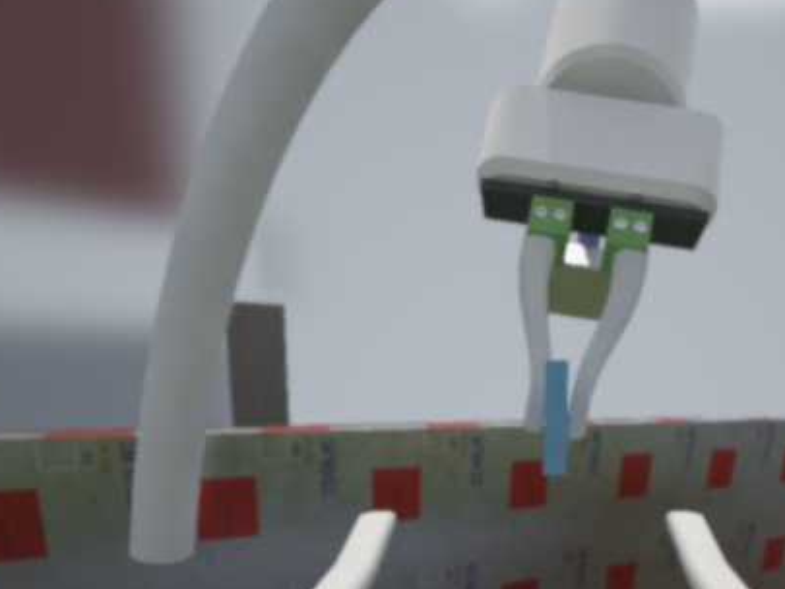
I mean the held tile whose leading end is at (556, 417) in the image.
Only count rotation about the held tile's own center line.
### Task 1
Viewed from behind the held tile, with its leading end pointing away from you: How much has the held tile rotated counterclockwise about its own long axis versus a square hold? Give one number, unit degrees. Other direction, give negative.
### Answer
-9
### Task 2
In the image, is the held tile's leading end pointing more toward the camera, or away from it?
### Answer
toward
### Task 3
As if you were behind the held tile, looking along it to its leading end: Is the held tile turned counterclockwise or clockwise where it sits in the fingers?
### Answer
clockwise
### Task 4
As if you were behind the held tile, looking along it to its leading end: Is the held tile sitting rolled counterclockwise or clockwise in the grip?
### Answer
clockwise
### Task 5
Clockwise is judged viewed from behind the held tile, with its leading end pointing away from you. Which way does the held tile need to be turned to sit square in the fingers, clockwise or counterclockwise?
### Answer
counterclockwise
